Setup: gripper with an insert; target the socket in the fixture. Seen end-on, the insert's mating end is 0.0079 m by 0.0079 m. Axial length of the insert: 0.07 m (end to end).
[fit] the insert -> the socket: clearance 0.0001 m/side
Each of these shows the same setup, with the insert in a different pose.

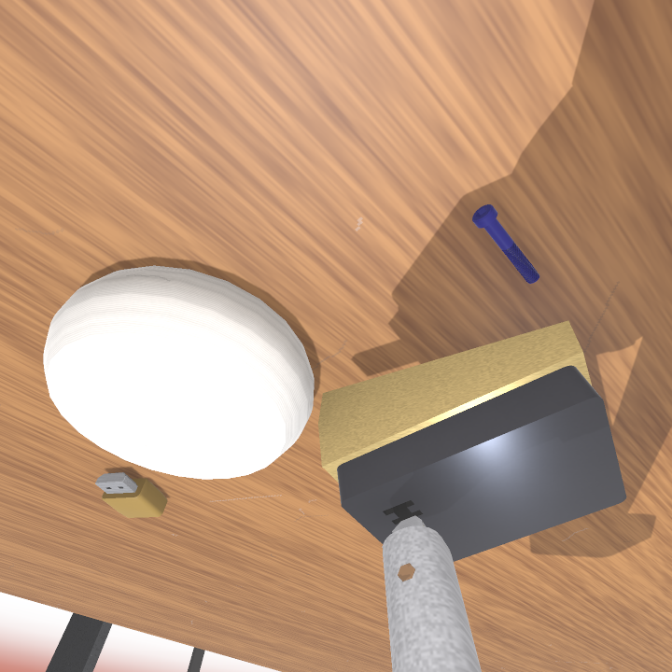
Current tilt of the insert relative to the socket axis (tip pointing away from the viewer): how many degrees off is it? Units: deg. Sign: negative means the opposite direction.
16
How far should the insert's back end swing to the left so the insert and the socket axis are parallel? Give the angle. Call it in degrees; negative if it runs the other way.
-4
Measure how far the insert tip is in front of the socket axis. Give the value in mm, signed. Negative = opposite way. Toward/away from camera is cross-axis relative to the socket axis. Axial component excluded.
0.4
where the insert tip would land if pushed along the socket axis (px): (408, 510)
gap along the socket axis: 3.5 mm

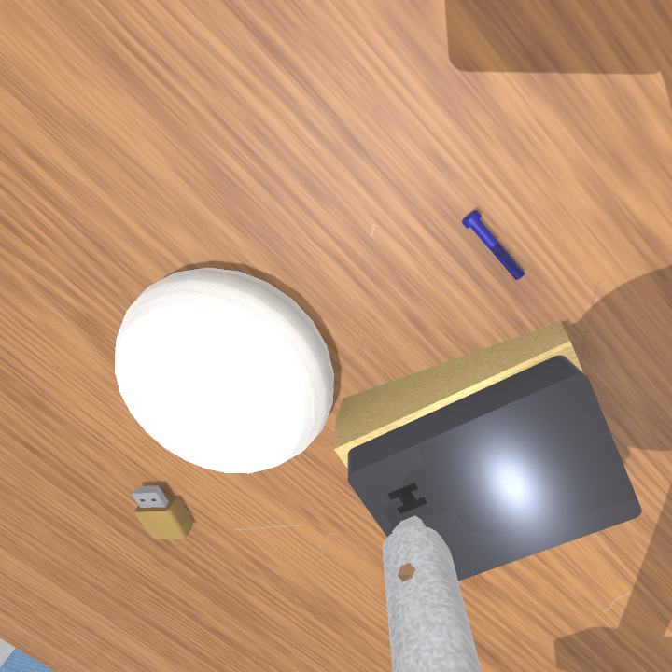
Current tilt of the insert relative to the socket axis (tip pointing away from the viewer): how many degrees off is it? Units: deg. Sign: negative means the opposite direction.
0
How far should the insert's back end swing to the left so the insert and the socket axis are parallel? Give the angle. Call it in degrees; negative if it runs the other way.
0
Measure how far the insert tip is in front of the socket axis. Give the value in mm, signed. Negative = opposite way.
0.0
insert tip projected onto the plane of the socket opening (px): (407, 498)
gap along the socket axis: 8.6 mm

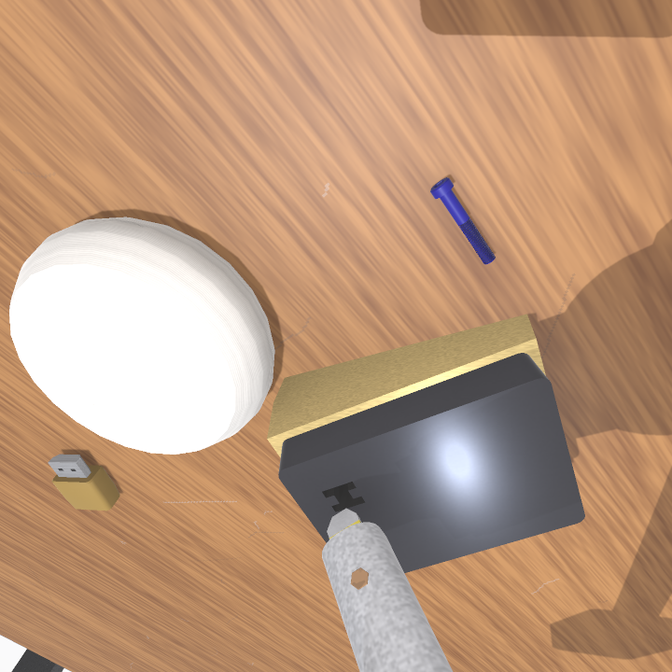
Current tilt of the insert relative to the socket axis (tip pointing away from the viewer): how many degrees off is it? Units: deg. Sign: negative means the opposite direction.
-2
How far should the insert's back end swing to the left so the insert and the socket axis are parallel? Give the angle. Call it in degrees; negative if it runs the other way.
18
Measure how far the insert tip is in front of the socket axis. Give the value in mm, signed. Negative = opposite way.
-2.9
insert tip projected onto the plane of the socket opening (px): (342, 505)
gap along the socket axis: 3.3 mm

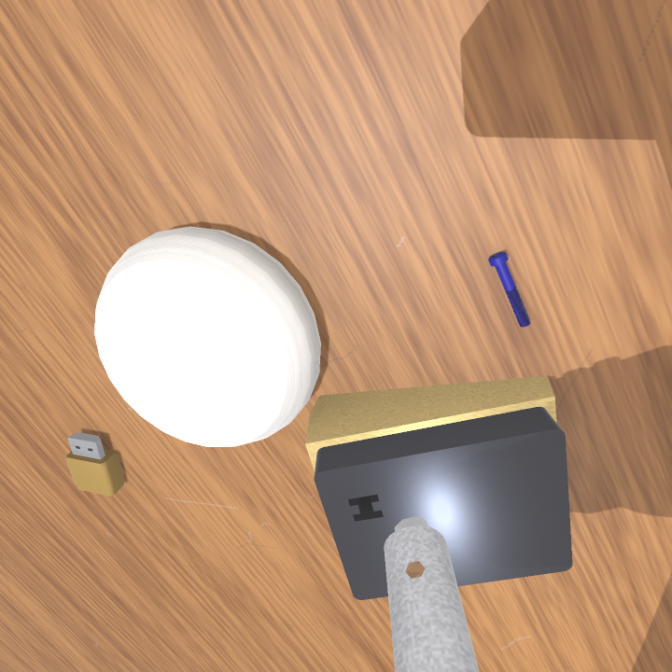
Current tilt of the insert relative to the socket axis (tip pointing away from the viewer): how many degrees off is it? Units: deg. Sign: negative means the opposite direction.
0
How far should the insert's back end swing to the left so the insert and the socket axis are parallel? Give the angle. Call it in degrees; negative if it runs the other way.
0
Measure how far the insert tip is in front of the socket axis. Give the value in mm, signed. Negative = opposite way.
1.8
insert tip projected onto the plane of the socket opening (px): (407, 499)
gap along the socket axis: 8.1 mm
